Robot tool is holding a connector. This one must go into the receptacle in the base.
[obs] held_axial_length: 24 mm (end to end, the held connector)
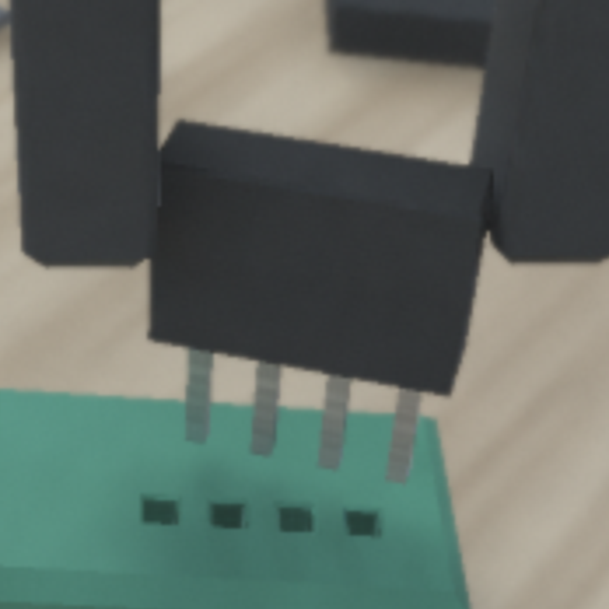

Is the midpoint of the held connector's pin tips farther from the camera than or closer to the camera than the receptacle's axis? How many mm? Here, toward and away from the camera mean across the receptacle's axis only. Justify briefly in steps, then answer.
Lower end at [296, 455], receptacle at [263, 515]
Gap along the axis ≈ 3.1 mm
Pushed straight in, it lands at [289, 486]
Its miss has a component of 33.5 px farther from the camera
Scale that way ≈ 9.3 px/mm
Offset = 33.5 / 9.3 = 3.6 mm
So: Farther, 3.6 mm
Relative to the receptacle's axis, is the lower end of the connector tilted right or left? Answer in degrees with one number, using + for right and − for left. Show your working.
Lower end at [296, 455]
20 mm back along its center line: [318, 216]
If it were straight, that would be at [349, 229]
The difference has a component of 32.8 px left
At about 15.38 px/mm, that's 32.8 / 15.38 = 2.1 mm
Its rear end leans asin(2.1 / 20) = 6° that way, so its lower end points right
So: 6
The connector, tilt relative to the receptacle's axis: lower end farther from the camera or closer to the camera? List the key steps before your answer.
If it were straight, the connector would be seen about 48° from end-on
It's seen about 51° from end-on
Its rear end leans 51 - 48 = 3° farther from the camera, so its lower end points closer to the camera
So: Closer
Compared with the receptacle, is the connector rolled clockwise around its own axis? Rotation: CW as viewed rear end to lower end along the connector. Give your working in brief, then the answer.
Across its lower end, its midline runs from [187, 434] to [407, 477]
Matched to the receptacle, that would run from [183, 456] to [409, 454]
So it's rolled about 18° clockwise
So: Yes
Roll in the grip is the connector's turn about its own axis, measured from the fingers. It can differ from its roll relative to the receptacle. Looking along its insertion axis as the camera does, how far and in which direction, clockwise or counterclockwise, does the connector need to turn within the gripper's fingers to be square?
It needs to turn 18° counterclockwise in the fingers.
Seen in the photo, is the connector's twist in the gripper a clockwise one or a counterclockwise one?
It's a clockwise twist.
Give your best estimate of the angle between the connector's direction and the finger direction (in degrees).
0 degrees
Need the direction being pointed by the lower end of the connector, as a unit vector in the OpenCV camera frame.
[0.00, 0.67, 0.74]
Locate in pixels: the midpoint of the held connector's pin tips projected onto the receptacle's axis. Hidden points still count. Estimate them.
[270, 484]
